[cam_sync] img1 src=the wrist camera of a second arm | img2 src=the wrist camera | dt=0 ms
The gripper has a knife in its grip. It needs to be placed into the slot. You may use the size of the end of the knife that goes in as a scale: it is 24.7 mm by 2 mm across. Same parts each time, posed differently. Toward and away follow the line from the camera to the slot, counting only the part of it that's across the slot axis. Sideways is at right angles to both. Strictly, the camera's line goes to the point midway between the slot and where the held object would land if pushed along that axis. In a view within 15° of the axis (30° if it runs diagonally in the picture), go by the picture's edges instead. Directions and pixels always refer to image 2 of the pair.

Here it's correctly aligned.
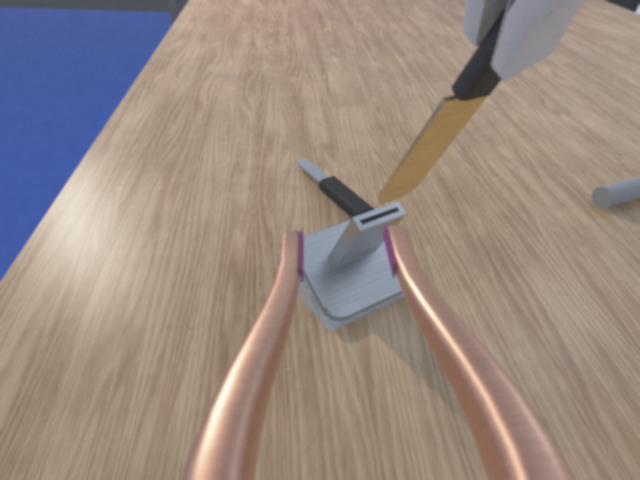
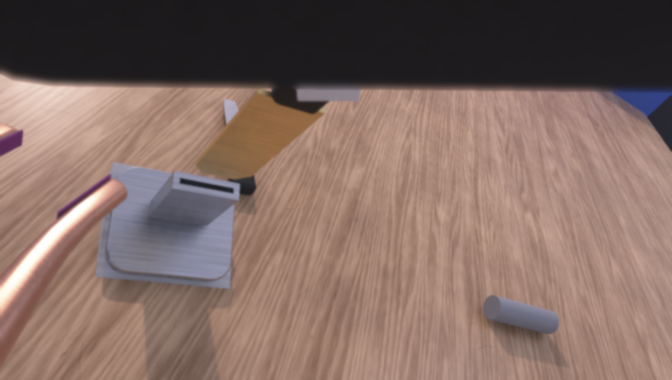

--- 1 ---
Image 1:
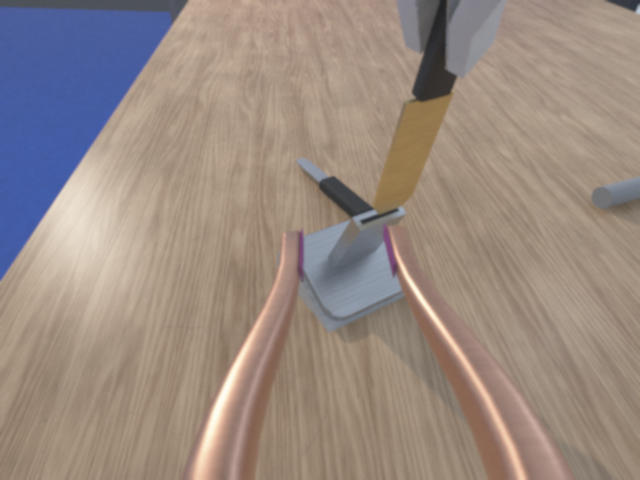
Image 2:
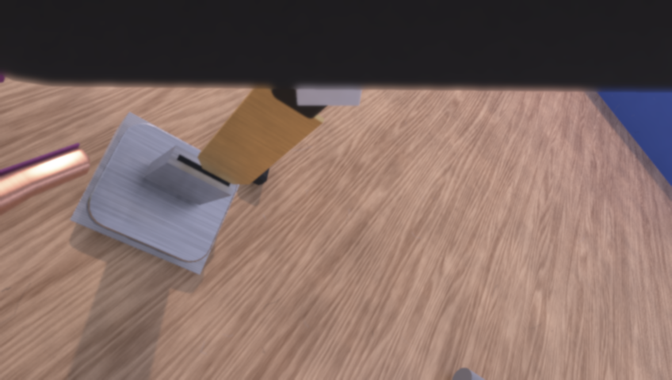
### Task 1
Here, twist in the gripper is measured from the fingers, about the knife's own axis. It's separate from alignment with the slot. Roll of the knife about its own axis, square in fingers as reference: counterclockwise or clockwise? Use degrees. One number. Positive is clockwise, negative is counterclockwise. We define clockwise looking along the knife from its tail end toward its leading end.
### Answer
18

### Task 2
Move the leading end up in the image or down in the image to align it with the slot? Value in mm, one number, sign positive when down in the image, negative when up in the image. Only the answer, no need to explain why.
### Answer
-4.2

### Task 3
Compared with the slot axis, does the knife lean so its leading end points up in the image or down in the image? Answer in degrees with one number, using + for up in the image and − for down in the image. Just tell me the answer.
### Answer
-10

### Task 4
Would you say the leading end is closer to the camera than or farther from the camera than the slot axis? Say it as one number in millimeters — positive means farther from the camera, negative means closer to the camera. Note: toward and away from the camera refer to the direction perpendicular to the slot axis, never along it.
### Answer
4.0

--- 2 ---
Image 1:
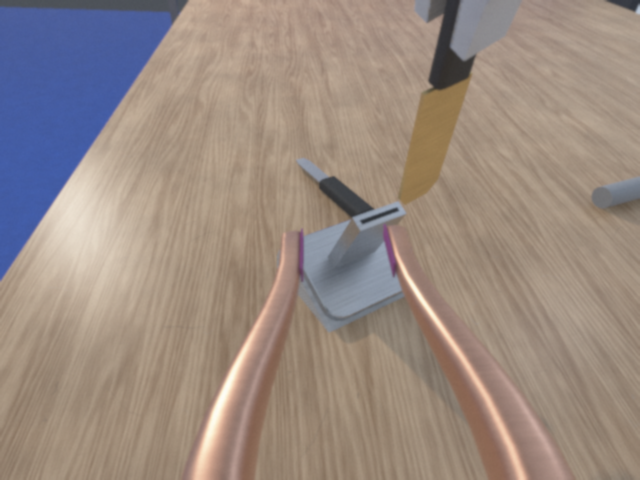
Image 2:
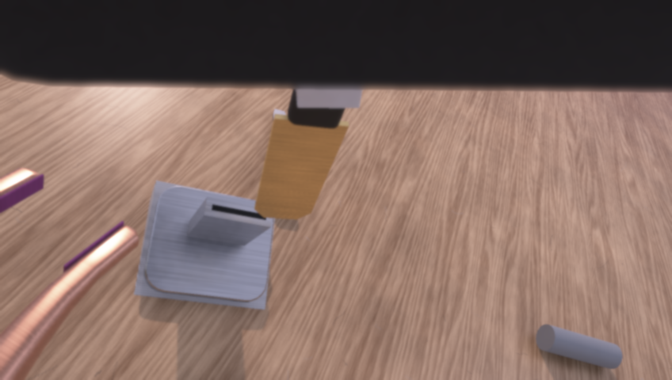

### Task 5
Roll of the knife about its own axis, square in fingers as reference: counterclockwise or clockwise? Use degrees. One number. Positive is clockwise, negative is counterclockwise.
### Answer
0

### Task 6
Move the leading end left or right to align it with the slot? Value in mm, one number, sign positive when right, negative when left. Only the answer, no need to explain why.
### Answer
-15.5

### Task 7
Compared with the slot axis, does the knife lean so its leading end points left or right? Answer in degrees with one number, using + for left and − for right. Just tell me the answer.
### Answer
-11

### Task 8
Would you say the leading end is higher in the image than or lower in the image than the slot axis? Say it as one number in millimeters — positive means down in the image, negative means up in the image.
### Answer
3.8

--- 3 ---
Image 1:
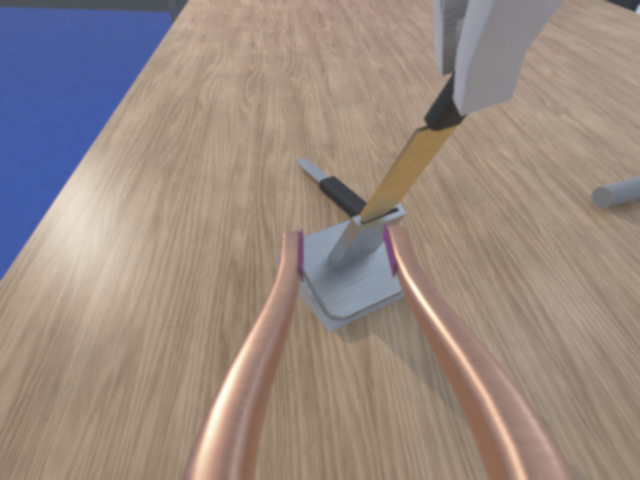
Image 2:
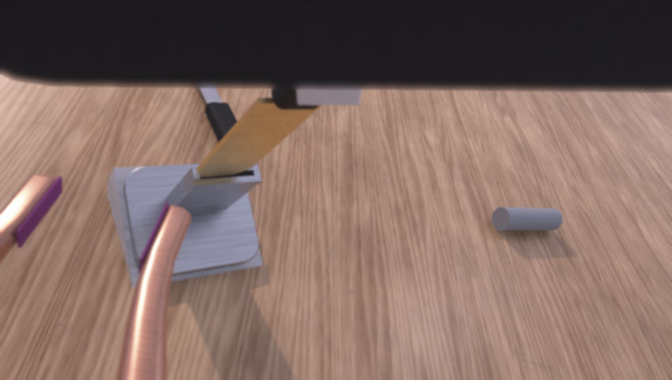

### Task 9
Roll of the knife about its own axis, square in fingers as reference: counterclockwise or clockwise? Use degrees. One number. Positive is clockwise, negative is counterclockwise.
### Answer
-17

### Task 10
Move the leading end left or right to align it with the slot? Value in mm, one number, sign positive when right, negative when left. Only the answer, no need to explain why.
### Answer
4.4

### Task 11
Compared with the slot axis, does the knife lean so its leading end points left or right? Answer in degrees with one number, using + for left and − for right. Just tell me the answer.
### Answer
0

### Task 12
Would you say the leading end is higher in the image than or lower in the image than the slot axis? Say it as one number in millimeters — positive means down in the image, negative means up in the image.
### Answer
1.3
